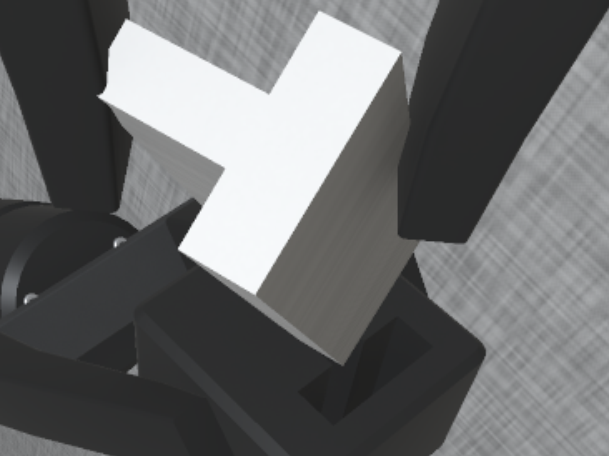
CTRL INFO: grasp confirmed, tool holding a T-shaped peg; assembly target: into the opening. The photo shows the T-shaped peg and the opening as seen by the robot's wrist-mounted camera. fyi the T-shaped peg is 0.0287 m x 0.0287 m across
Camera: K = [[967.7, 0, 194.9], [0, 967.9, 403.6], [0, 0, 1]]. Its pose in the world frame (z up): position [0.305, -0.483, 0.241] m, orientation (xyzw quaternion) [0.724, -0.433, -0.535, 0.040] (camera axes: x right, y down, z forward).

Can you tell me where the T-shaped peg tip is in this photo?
[318, 264]

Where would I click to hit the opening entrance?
[334, 339]

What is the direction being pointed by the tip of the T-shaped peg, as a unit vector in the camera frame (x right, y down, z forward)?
[0.25, 0.05, 0.97]

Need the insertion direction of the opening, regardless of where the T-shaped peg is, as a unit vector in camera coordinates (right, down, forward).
[-0.01, 0.51, 0.86]

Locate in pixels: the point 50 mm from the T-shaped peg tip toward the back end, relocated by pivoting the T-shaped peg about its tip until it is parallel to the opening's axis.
[359, 49]

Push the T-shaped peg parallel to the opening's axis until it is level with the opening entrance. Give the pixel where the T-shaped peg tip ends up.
[307, 321]

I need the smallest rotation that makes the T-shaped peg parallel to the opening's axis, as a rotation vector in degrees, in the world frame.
[0, 30, 10]

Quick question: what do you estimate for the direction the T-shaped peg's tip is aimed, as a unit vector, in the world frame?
[-0.80, 0.19, -0.57]

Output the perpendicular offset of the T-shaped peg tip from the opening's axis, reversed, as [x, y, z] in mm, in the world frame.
[-0.2, -6.9, -0.7]

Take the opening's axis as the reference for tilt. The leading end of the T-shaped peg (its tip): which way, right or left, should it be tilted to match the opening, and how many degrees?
Left, 8.7°

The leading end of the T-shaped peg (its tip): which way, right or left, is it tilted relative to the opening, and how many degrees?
Right, 8.7°

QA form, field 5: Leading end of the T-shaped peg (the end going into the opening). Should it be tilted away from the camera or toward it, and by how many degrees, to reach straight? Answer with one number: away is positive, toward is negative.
-30.3°

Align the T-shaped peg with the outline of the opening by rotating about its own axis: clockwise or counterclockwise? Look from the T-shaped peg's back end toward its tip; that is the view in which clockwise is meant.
Clockwise

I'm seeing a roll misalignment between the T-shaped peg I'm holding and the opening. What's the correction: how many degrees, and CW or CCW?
13.8° CW

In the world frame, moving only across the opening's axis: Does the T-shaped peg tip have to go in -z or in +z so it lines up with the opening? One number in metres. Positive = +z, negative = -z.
-0.0007

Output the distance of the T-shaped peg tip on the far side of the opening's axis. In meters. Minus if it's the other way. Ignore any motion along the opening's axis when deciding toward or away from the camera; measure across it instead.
+0.0033

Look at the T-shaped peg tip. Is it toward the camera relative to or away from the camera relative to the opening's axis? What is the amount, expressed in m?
Away, 0.0033 m
